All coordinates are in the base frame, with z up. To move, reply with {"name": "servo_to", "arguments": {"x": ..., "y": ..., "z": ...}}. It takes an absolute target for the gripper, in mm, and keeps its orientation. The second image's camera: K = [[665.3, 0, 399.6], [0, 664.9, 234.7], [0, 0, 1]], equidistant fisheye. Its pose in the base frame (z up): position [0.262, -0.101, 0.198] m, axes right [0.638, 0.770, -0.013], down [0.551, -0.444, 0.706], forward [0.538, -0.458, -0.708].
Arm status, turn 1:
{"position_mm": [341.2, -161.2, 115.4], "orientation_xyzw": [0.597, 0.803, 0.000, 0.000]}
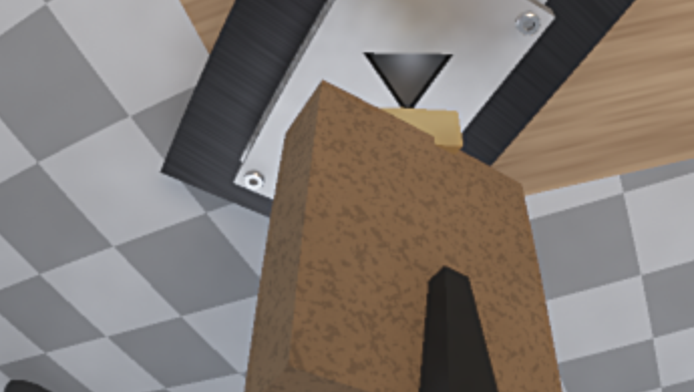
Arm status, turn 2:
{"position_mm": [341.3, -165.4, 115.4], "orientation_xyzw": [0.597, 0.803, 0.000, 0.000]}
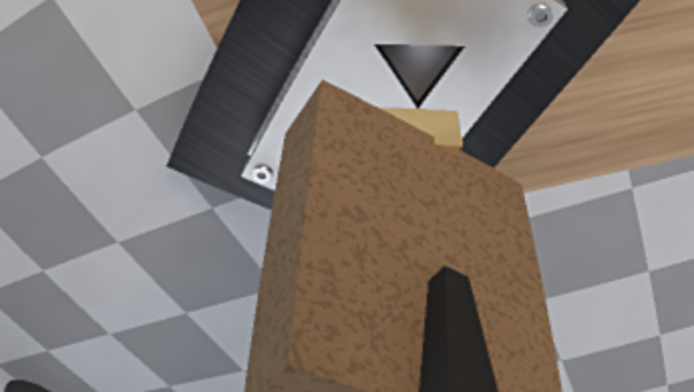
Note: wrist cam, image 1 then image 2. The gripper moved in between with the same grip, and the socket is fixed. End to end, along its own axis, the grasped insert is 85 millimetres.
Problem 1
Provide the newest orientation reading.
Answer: [0.597, 0.803, 0.000, 0.000]
